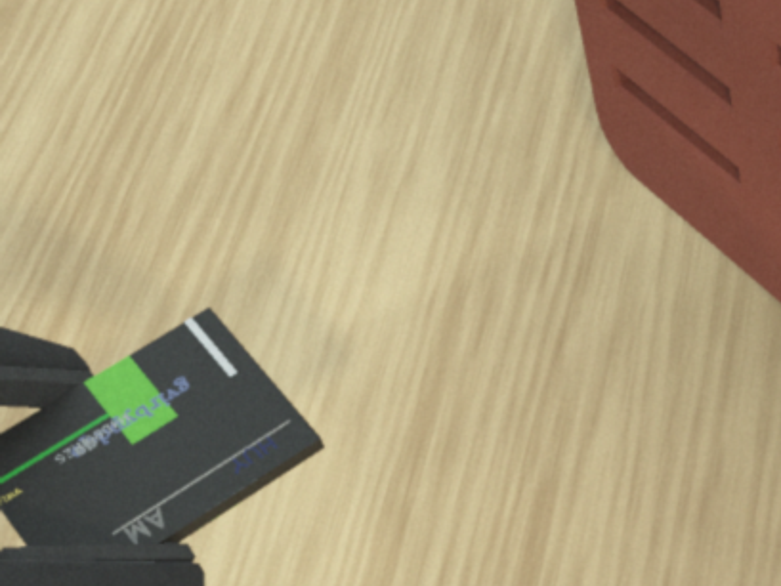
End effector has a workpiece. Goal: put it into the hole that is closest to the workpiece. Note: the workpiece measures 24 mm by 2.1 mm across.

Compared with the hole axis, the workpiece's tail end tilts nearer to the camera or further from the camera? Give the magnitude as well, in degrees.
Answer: 0°
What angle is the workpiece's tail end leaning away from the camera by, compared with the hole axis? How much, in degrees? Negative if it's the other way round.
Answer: 0
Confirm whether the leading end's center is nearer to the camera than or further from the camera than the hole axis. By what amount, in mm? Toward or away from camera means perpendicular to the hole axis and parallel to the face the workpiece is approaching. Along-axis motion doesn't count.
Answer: nearer, 2.3 mm
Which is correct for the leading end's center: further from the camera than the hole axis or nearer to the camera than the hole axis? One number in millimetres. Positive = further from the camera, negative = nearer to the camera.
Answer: -2.3
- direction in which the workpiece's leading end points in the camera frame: [0.77, -0.56, 0.32]
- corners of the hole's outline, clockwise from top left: [613, 68], [736, 168], [738, 187], [617, 87]
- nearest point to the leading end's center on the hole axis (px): [267, 382]
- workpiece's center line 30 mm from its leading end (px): [32, 522]
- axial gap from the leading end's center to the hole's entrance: 60.5 mm
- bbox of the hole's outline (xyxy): [613, 68, 738, 187]
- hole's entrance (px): [674, 126]
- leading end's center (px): [266, 375]
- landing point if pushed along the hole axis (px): [677, 117]
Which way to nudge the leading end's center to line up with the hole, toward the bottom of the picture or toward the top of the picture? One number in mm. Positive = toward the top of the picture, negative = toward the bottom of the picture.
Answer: -0.7
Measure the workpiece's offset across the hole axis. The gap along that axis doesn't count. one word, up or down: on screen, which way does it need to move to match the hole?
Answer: down
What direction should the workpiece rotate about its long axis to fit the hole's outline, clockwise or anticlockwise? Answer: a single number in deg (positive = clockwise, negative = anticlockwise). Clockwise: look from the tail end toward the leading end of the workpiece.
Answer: -5
